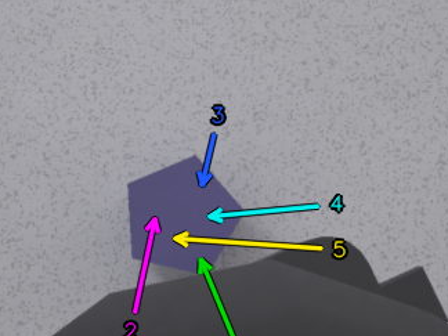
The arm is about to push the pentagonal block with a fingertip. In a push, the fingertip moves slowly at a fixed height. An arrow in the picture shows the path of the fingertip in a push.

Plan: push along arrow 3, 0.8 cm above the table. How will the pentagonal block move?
It slides along with almost no turn.
